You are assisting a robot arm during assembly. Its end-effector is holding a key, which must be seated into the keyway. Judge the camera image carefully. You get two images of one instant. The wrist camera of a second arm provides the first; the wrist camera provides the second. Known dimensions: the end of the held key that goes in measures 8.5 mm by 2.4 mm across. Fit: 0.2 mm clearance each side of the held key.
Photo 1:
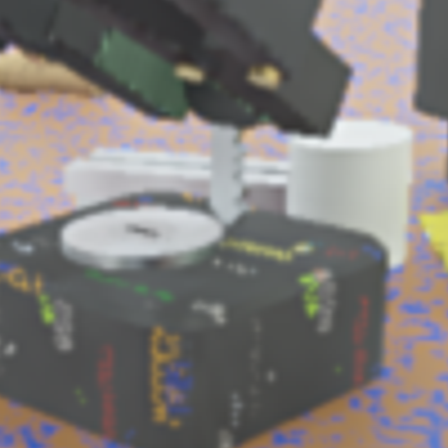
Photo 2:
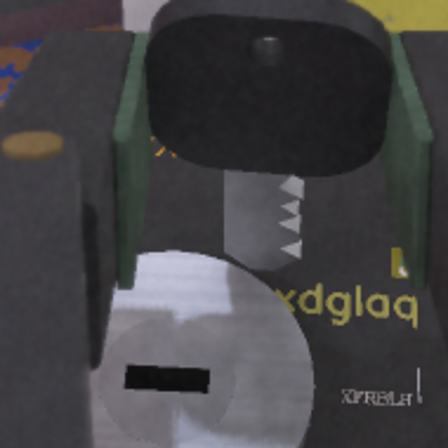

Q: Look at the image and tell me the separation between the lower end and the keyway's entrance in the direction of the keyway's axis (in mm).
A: 0.2 mm
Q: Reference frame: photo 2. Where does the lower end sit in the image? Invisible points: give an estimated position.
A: (262, 261)
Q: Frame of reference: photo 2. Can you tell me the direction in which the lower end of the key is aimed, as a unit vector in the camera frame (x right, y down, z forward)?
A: [-0.01, 0.69, 0.73]
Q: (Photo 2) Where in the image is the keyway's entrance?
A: (167, 379)
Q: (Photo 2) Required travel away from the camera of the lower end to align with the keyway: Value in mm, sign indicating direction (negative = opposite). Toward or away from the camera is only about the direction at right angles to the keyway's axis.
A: -14.4
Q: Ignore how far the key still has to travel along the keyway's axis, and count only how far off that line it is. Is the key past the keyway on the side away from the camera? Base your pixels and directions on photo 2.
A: Yes
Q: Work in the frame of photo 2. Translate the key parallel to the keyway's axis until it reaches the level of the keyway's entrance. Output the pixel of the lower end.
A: (262, 261)
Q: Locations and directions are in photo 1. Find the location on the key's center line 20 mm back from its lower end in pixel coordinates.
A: (231, 119)
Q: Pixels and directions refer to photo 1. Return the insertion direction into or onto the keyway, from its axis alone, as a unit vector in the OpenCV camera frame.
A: [0.06, 0.91, 0.41]
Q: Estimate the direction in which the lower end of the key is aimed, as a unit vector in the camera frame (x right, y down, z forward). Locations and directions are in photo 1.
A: [0.04, 0.93, 0.37]
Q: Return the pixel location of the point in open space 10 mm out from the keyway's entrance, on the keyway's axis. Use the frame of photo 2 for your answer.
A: (165, 333)
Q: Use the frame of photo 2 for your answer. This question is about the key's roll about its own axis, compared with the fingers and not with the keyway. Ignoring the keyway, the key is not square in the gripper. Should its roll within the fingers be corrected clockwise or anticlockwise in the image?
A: Anticlockwise
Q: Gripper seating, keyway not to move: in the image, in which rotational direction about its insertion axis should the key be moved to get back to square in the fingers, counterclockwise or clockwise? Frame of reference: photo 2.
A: Counterclockwise
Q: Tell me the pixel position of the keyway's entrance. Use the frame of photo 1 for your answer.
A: (142, 231)
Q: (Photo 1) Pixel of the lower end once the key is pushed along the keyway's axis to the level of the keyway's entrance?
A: (229, 222)
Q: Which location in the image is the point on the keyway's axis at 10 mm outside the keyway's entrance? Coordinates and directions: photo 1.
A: (141, 181)
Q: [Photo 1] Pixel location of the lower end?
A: (229, 221)
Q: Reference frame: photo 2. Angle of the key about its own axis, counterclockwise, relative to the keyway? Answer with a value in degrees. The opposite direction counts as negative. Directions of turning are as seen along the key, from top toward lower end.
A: -3.0
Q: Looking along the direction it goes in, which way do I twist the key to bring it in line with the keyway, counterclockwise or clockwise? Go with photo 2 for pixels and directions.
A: Twist it 3.0° counterclockwise.
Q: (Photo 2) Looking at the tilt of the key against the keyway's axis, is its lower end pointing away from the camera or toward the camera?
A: Toward
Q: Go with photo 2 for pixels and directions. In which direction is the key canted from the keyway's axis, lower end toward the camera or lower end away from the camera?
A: Toward
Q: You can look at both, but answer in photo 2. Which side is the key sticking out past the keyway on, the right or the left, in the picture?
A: right
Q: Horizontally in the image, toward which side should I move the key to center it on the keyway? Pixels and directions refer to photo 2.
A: The left.
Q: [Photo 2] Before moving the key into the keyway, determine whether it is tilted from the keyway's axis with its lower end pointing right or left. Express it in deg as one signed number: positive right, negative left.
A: 1.0
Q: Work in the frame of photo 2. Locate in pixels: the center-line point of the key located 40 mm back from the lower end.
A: (270, 20)
